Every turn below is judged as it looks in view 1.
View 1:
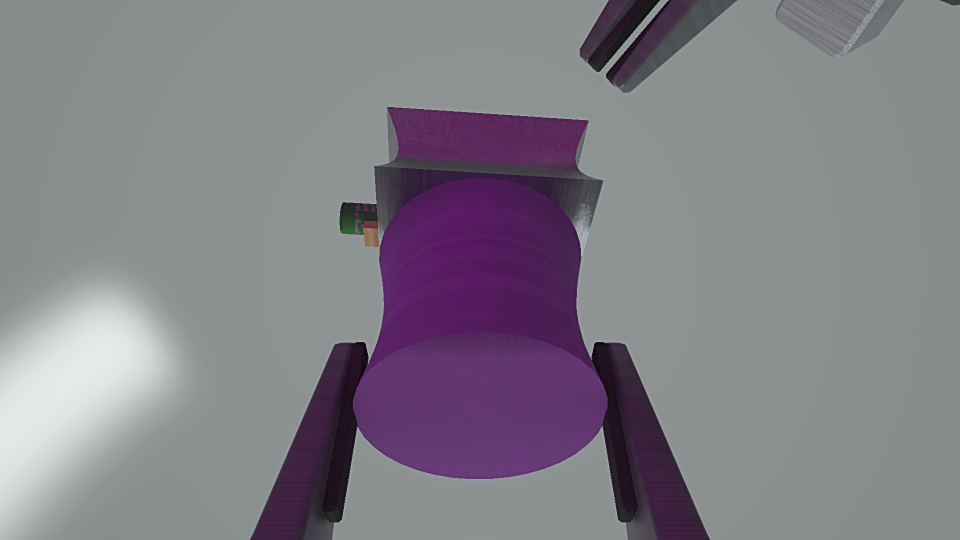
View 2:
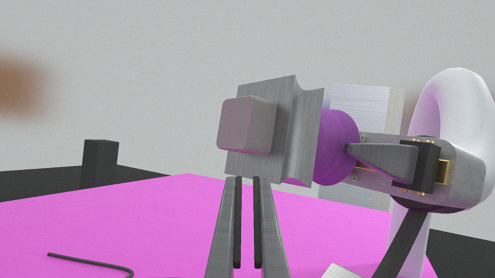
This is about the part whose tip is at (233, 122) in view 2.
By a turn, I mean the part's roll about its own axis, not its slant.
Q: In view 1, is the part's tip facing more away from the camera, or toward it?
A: away
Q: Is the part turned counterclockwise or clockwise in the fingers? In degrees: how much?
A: clockwise, 4°
